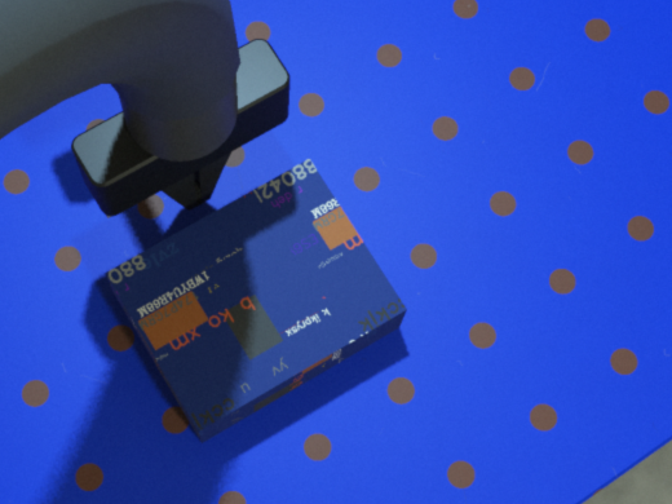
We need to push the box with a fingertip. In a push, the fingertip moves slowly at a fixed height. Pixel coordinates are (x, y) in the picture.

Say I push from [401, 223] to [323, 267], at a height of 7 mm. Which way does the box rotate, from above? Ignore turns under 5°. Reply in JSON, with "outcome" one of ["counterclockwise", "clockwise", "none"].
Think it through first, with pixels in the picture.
In the picture, it goes mostly left.
The center of mass is at [255, 300]. Projected to the push's height, it's at [255, 306].
The push's line passes through the center of mass.
Pushing left, through the center of mass, slides it with almost no turn.
Answer: {"outcome": "none"}
